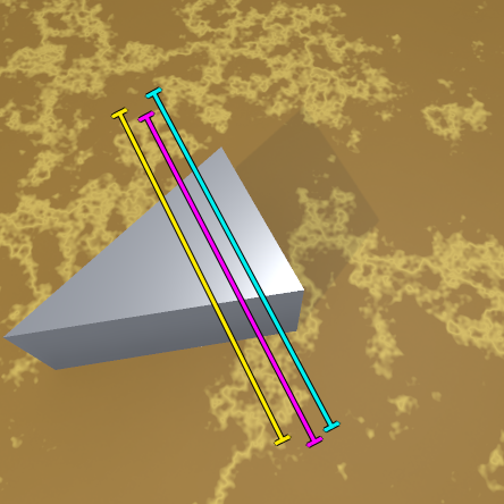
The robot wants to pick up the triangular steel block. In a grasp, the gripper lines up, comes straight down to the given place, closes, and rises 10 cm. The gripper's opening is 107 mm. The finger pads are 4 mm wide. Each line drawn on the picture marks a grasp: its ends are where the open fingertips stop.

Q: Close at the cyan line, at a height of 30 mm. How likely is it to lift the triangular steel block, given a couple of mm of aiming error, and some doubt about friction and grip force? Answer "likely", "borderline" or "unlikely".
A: likely
